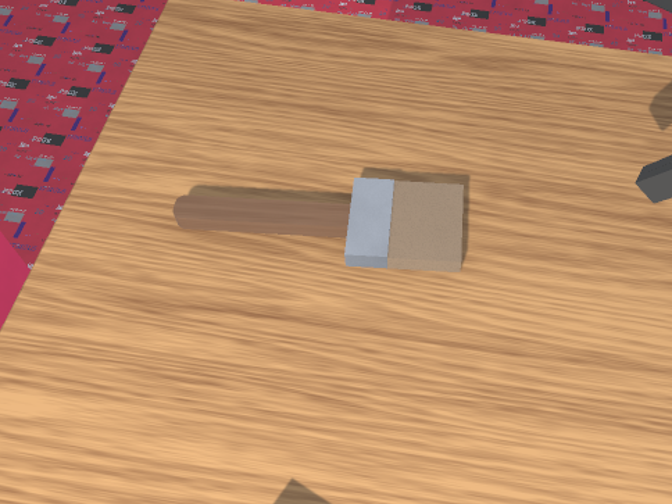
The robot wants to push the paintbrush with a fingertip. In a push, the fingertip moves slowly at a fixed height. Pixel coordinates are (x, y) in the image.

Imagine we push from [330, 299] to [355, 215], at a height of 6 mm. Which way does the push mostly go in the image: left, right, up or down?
up

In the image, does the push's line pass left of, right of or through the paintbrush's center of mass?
Through it

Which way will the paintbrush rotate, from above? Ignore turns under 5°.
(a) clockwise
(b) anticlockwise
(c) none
c
